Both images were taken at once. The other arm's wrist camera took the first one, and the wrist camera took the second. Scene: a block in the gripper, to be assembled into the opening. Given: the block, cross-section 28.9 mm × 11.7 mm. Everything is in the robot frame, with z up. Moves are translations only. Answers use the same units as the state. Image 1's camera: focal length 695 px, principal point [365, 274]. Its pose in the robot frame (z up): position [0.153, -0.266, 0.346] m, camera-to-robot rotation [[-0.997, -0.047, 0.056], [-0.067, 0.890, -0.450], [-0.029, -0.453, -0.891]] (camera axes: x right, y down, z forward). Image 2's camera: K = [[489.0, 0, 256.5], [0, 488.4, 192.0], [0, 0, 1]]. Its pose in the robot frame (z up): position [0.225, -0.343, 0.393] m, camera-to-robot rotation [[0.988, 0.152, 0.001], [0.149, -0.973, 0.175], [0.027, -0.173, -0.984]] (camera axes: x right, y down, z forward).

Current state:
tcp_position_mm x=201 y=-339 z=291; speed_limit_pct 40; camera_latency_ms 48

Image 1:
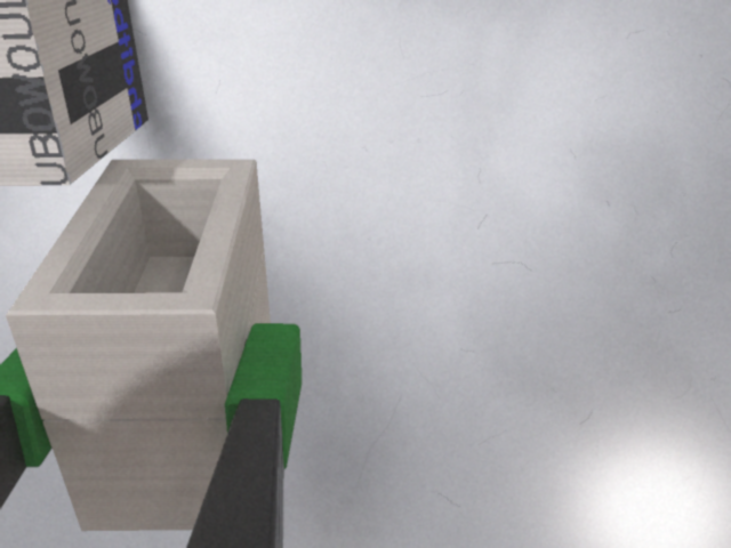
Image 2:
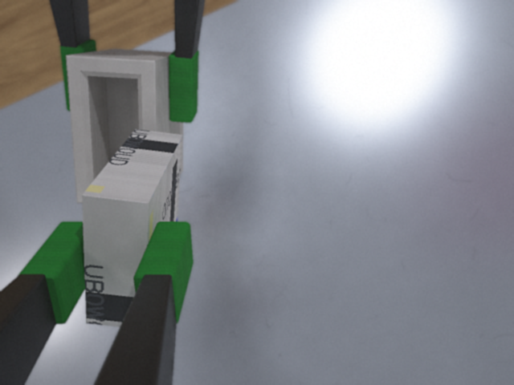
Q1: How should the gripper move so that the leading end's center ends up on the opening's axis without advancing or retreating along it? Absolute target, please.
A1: x=187 y=-331 z=296
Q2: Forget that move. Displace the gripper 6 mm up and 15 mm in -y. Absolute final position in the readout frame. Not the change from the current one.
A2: x=201 y=-354 z=297
